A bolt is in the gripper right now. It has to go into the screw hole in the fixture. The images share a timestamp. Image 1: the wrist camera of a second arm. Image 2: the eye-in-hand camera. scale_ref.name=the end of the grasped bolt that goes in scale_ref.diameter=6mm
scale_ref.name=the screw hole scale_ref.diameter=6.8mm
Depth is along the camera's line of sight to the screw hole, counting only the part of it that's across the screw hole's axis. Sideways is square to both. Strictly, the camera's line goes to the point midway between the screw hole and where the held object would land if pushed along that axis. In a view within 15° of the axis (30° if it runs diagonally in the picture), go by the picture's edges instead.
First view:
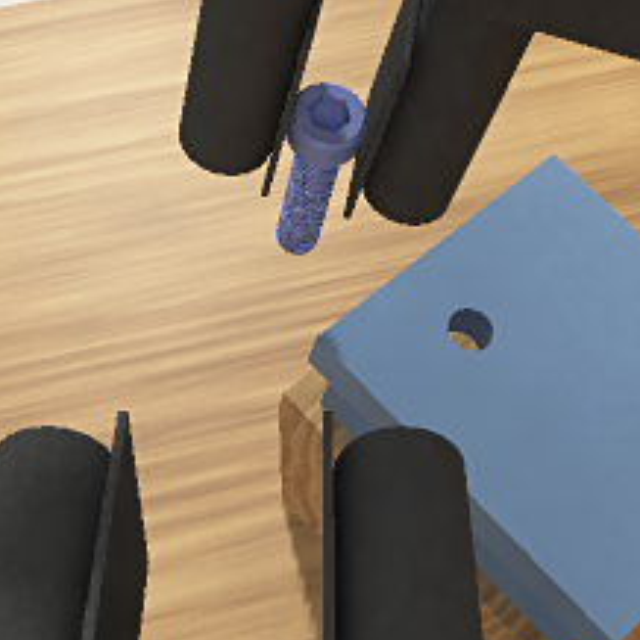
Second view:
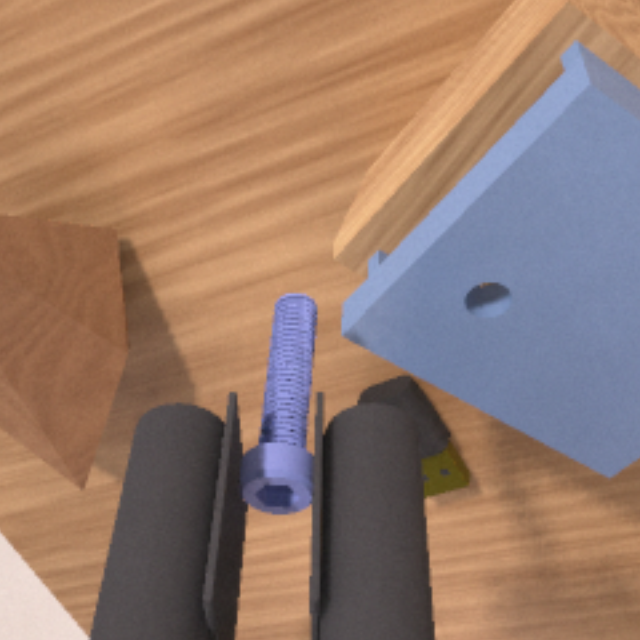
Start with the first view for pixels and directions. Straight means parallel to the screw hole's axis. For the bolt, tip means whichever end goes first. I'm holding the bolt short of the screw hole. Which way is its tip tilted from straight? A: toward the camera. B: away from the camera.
B

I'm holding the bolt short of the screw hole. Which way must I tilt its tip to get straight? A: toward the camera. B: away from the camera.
A
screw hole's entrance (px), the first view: [470, 329]
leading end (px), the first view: [296, 236]
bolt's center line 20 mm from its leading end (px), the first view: [316, 161]
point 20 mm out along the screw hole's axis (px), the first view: [514, 257]
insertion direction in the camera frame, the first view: [-0.18, 0.43, 0.89]
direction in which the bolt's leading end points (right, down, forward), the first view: [-0.14, 0.36, 0.92]
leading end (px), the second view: [296, 306]
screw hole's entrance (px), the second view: [488, 300]
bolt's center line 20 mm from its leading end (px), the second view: [284, 422]
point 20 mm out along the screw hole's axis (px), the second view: [501, 401]
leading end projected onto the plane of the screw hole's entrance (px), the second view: [298, 278]
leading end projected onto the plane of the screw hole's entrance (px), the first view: [289, 259]
